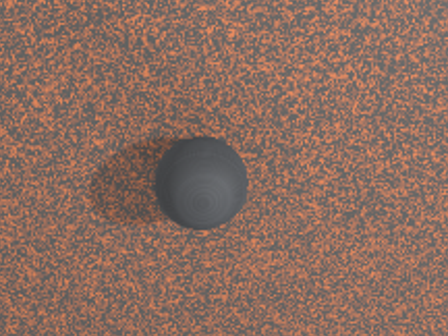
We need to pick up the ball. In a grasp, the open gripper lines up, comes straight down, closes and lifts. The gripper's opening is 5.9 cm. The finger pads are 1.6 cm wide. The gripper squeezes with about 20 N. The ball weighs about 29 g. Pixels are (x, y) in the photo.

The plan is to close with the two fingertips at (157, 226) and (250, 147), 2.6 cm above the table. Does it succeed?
Yes.
